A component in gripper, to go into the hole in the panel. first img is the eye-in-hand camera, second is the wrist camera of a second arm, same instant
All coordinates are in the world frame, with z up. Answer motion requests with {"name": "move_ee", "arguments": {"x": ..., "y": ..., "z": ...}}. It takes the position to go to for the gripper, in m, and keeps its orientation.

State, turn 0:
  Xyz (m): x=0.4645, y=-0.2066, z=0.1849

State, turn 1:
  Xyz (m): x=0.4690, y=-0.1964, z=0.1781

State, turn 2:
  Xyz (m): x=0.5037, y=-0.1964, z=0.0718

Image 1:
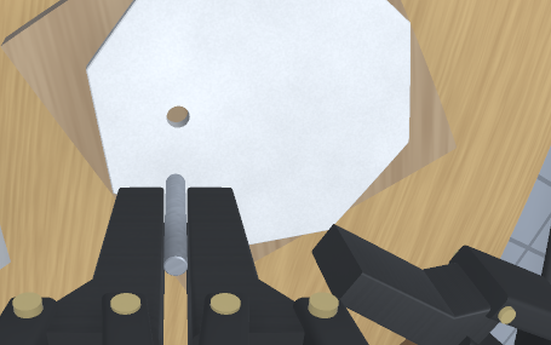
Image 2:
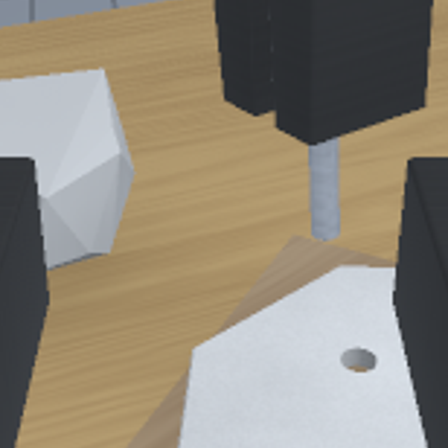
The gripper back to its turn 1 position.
{"name": "move_ee", "arguments": {"x": 0.4690, "y": -0.1964, "z": 0.1781}}
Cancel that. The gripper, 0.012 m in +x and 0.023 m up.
{"name": "move_ee", "arguments": {"x": 0.5157, "y": -0.1964, "z": 0.0948}}
